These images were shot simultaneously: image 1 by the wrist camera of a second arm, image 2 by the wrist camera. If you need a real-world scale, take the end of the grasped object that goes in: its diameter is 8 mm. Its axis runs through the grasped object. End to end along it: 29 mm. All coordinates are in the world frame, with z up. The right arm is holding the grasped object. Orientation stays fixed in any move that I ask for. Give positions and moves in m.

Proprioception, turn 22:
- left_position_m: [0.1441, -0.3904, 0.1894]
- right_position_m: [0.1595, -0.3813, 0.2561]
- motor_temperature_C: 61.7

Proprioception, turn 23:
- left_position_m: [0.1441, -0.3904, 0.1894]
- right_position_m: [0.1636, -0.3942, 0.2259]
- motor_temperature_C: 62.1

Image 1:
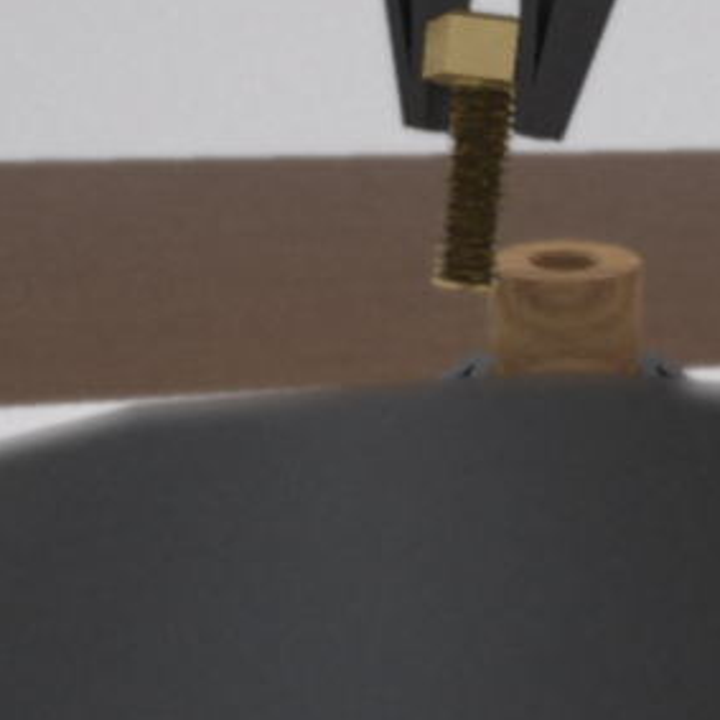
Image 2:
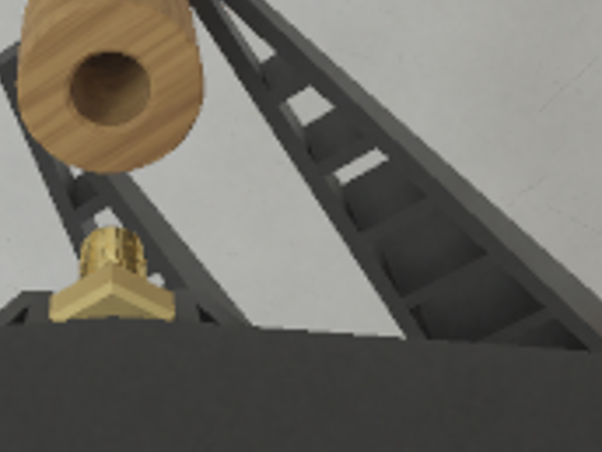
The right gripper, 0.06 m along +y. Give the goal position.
[0.1636, -0.3342, 0.2259]
